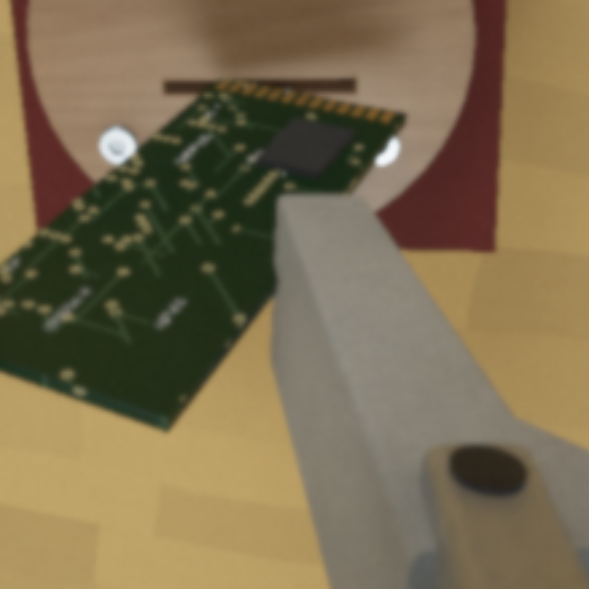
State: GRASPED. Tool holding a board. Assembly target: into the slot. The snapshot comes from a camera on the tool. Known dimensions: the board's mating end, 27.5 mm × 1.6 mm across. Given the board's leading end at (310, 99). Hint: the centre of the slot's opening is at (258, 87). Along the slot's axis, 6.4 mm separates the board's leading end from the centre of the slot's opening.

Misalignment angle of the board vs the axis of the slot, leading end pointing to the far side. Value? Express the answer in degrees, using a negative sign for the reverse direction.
-8
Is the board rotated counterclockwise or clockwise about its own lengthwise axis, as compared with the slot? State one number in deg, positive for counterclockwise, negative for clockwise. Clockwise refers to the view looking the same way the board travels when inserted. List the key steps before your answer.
Across its leading end, its midline runs from (220, 81) to (407, 117)
Matched to the slot, that would run from (221, 88) to (407, 110)
So it's rolled about 4° clockwise
Final answer: -4
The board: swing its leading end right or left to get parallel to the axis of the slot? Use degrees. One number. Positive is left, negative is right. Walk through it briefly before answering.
Leading end at (310, 99)
50 mm back along its center line: (135, 278)
If it were straight, that would be at (288, 268)
The difference has a component of 150.4 px left
At about 9.8 px/mm, that's 150.4 / 9.8 = 15.3 mm
Its back end leans asin(15.3 / 50) = 18° that way, so its leading end points right
Final answer: +18
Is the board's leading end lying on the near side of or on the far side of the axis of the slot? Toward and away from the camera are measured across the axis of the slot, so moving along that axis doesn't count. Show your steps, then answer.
Leading end at (310, 99), slot at (258, 87)
Gap along the axis ≈ 6.4 mm
Pushed straight in, it lands at (312, 84)
Its miss has a component of 12.7 px to the near side
Scale that way ≈ 6.49 px/mm
Offset = 12.7 / 6.49 = 2.0 mm
Final answer: near side
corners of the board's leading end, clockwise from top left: (220, 76), (407, 112), (406, 123), (220, 86)
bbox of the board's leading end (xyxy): [220, 76, 407, 123]
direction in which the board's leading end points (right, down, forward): [0.50, -0.40, 0.76]
